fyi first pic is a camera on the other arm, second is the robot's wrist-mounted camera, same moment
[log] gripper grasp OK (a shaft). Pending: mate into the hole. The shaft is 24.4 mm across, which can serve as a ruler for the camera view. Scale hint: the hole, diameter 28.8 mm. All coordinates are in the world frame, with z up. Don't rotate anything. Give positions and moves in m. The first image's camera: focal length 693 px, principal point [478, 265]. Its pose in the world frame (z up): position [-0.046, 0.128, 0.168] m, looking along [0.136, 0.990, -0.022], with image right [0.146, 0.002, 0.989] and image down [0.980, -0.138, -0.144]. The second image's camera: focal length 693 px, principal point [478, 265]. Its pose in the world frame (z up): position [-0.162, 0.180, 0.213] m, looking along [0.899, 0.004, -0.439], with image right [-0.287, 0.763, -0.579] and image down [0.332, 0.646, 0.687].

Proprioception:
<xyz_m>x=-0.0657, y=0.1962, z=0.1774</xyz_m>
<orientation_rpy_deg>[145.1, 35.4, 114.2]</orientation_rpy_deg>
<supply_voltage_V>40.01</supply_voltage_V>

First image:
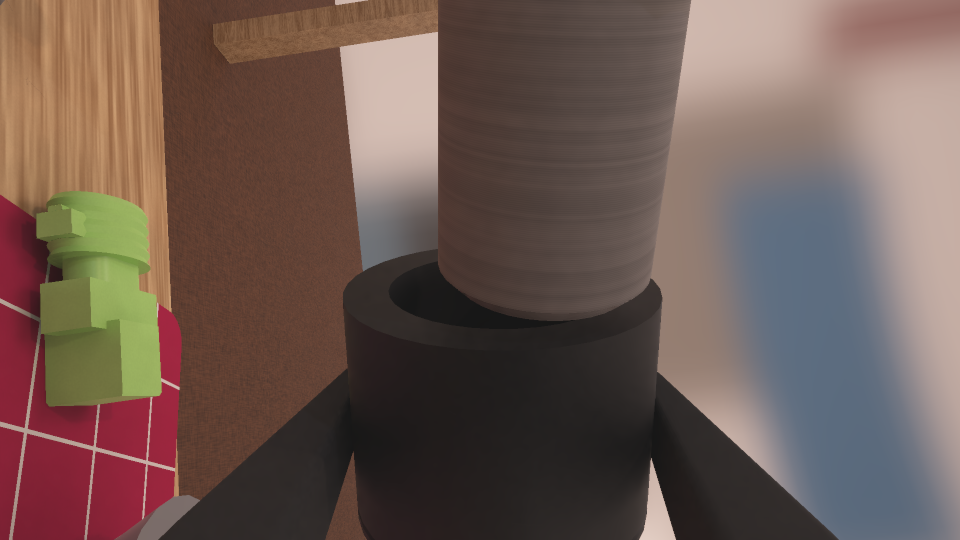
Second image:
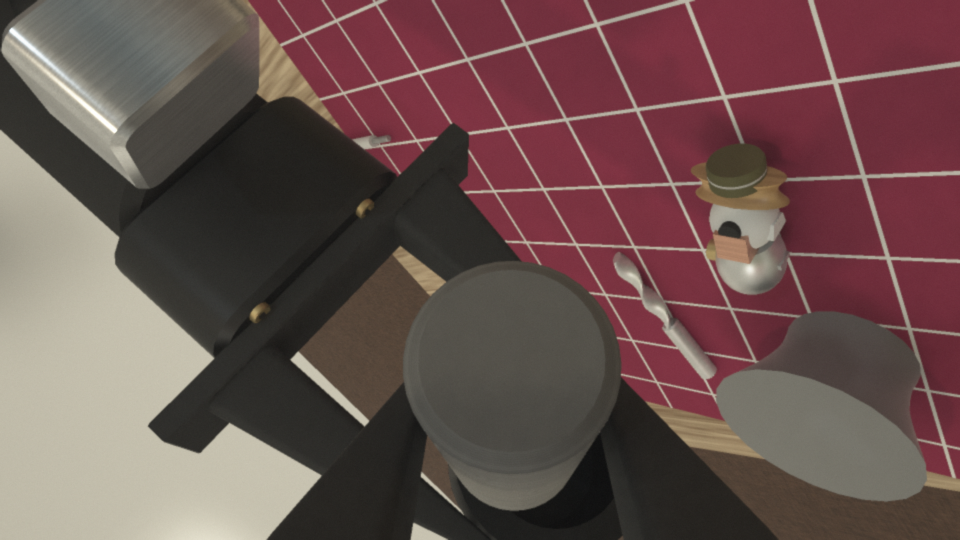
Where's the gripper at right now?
x=-0.0657, y=0.1962, z=0.1774
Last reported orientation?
[145.1, 35.4, 114.2]
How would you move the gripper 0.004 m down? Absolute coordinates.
x=-0.0657, y=0.1962, z=0.1734
